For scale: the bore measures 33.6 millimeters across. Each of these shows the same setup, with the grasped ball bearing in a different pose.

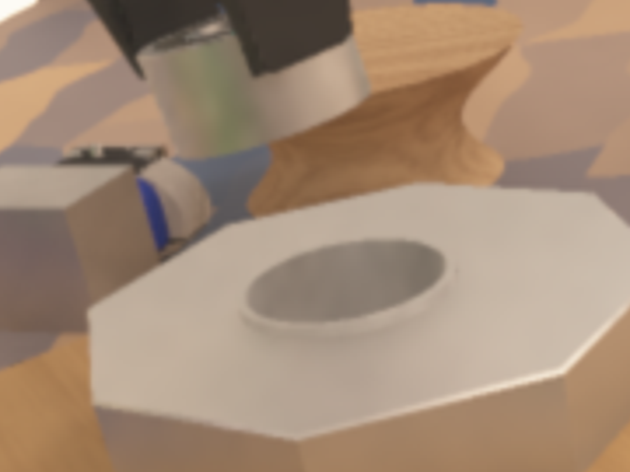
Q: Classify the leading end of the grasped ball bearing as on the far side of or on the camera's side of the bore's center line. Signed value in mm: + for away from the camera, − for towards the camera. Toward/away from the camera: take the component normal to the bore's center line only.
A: 9

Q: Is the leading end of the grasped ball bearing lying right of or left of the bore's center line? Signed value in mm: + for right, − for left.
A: -6
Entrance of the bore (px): (346, 278)
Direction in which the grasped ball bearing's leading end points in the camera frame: [0.28, 0.85, 0.45]

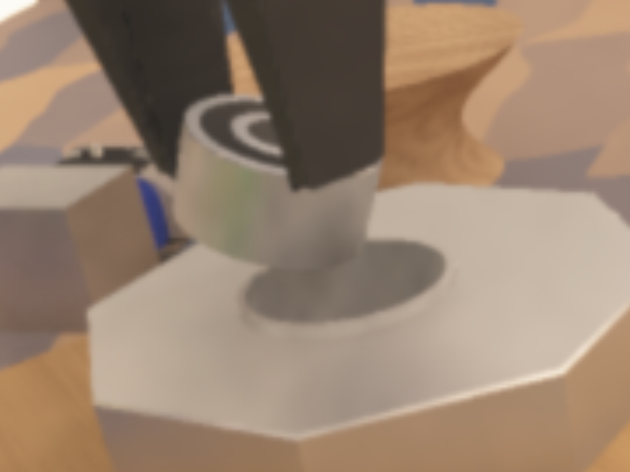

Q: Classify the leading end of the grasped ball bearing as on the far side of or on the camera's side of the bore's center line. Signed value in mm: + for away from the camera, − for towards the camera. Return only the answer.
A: 16

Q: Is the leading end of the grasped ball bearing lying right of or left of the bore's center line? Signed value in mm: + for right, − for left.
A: -10
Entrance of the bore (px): (346, 278)
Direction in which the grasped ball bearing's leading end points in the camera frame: [-0.24, 0.80, 0.55]
